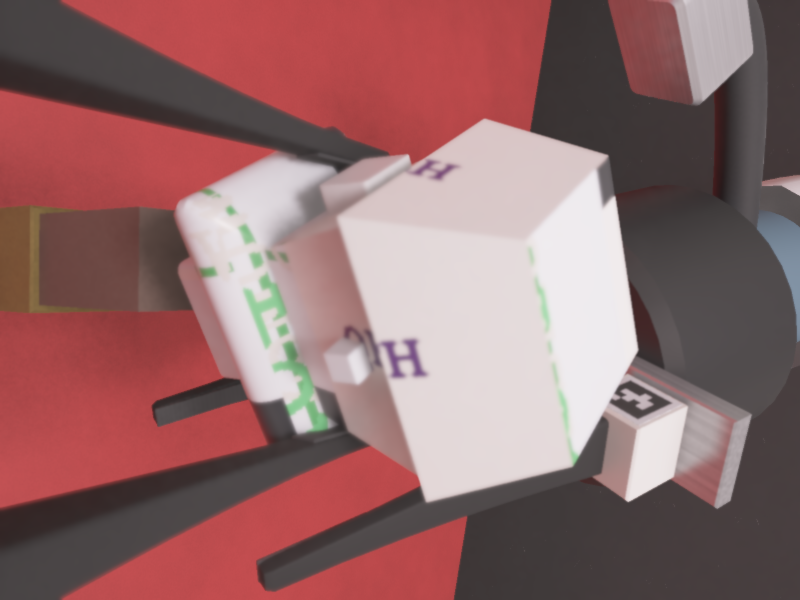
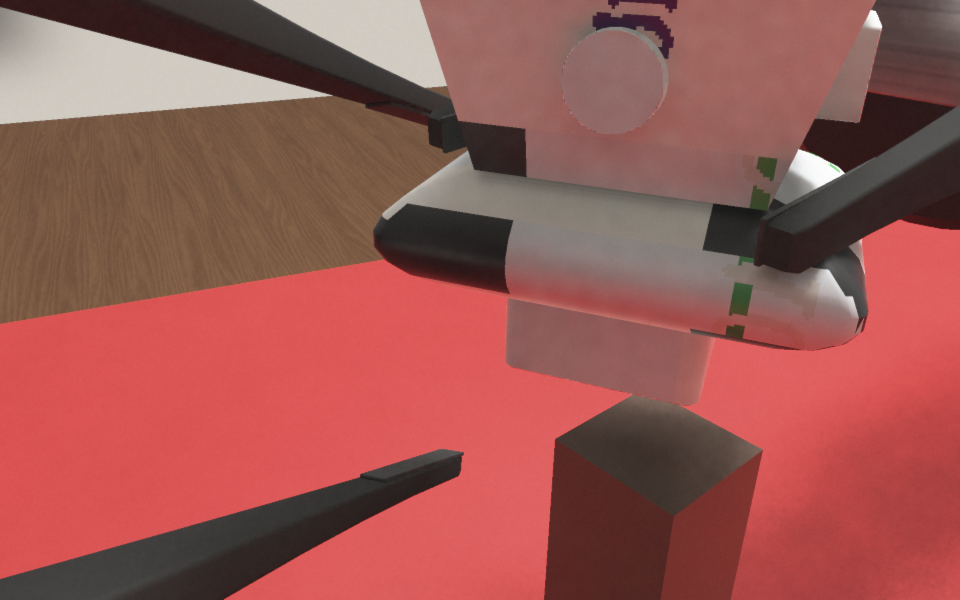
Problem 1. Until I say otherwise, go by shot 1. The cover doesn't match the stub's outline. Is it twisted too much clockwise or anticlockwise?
anticlockwise
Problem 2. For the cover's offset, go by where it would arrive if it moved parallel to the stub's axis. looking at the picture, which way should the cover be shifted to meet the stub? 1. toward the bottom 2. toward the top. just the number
2
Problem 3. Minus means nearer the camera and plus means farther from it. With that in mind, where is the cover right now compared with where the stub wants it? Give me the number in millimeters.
+3.3 mm
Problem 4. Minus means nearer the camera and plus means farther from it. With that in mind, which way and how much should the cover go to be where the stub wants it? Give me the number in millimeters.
-3.3 mm
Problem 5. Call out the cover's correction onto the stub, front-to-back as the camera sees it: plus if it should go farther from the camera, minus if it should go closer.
-3.3 mm
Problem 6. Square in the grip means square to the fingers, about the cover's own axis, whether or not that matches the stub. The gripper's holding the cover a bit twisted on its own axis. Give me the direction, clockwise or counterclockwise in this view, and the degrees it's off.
Counterclockwise, 27.5°
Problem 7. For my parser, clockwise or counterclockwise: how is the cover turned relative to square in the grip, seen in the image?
counterclockwise
